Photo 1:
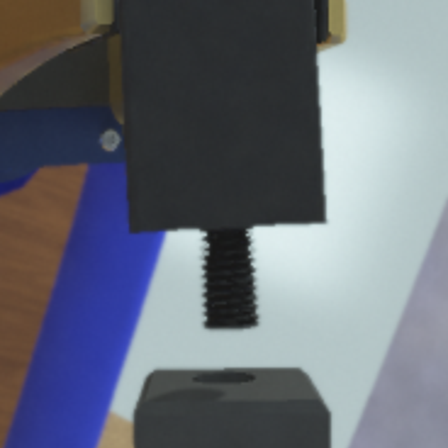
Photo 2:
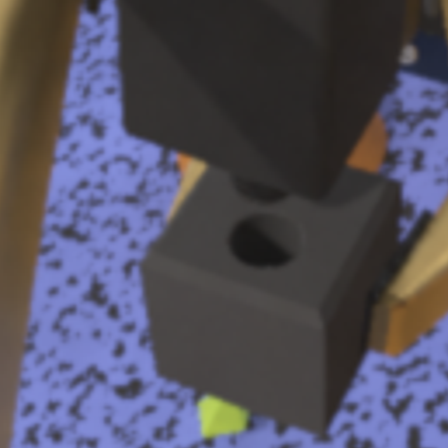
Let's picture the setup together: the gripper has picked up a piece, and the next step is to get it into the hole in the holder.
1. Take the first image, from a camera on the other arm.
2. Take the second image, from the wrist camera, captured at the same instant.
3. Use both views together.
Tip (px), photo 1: (231, 326)
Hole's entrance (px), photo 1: (223, 377)
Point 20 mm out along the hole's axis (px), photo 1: (222, 235)
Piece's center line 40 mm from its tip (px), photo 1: (216, 35)
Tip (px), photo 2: (263, 181)
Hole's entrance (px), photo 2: (266, 239)
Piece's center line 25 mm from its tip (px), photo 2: (266, 19)
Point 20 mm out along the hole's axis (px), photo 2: (260, 120)
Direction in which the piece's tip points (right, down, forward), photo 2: [-0.02, 0.82, 0.58]
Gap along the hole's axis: 0.76 cm
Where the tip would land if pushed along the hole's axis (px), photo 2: (265, 224)
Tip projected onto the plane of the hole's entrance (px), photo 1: (231, 380)
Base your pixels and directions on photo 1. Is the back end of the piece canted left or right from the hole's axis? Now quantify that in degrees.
Left, 2°
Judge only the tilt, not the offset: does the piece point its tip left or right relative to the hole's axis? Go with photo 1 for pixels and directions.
Right
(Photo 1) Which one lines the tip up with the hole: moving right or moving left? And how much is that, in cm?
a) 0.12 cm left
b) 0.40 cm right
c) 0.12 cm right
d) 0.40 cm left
a
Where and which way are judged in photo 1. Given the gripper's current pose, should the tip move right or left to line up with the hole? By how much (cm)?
Left, 0.12 cm
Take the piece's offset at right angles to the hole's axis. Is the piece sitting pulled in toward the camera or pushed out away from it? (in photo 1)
Pulled in toward the camera, 2.2 mm.
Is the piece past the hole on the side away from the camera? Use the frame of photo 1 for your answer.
No
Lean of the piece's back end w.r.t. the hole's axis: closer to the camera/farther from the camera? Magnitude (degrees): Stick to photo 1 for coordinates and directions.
Closer, 1°
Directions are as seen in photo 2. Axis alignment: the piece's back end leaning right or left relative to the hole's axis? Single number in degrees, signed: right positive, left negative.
+3
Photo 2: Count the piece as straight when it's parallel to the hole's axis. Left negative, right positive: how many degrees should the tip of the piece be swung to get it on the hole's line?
3°
